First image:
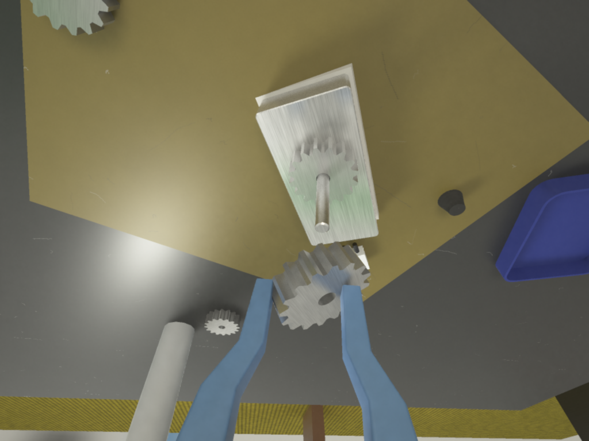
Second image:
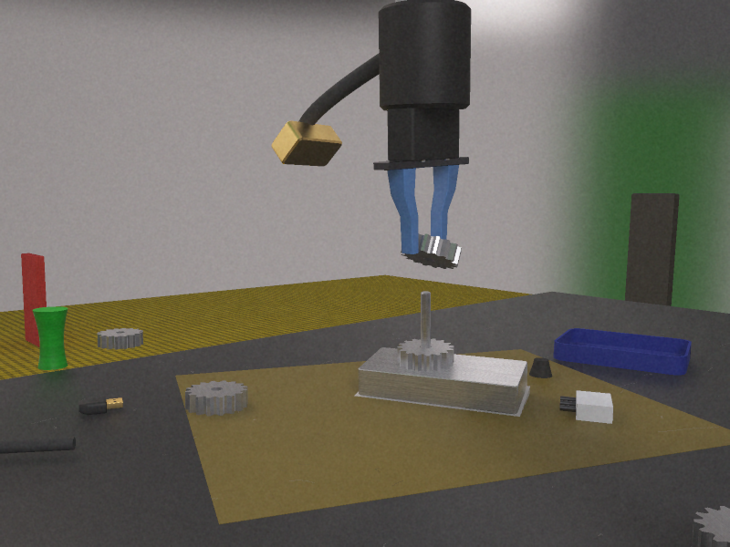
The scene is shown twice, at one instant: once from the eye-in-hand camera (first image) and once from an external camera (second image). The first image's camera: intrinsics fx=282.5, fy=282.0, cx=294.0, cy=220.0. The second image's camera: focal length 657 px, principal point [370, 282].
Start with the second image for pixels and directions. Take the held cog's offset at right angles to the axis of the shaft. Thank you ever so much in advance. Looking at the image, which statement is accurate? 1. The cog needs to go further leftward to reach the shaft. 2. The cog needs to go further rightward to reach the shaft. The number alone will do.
1
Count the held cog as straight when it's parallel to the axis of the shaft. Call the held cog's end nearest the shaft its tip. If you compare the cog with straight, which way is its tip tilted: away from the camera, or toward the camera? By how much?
Toward the camera, 25 degrees
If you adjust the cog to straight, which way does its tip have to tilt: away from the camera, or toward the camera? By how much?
Away from the camera, 25 degrees
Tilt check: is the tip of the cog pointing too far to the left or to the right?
left
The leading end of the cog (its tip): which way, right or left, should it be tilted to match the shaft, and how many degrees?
Right, 13°
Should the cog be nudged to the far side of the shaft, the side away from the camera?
Yes
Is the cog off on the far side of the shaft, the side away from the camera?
No
